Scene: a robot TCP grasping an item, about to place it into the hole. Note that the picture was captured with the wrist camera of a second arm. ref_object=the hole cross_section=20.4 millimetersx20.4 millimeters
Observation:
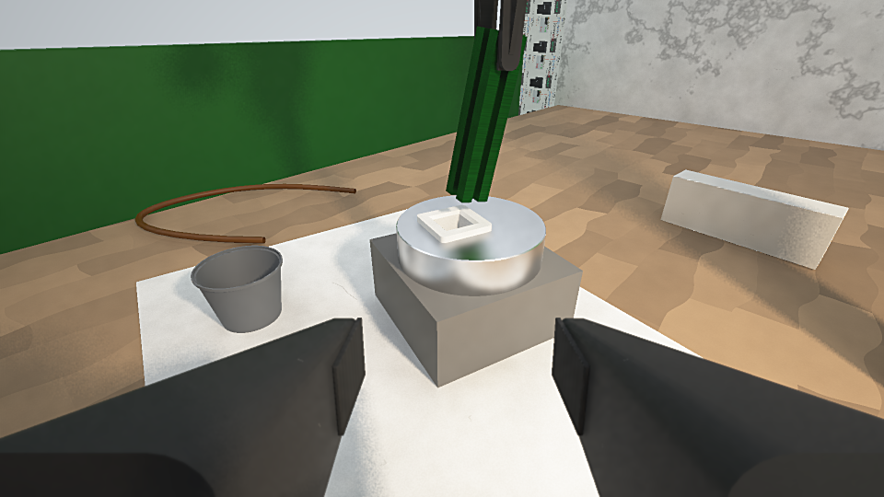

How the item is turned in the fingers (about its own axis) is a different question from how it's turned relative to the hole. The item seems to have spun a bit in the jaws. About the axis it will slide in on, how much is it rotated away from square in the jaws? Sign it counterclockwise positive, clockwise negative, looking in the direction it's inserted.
8.1°
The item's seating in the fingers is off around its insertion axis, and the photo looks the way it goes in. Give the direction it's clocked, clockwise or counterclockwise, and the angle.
counterclockwise, 8.1°
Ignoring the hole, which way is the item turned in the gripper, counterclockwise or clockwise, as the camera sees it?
It's turned counterclockwise in the gripper.
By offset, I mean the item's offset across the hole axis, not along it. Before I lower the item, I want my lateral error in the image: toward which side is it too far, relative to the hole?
The right.
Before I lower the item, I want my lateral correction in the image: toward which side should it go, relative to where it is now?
The left.
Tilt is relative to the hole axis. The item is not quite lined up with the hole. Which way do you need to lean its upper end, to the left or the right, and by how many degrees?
To the left, 10.0°
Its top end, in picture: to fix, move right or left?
left
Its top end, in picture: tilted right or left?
right
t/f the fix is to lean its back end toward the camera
true
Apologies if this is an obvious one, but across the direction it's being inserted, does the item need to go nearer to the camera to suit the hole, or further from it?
nearer
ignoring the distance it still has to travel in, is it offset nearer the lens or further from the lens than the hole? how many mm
further from the lens, 6.9 mm
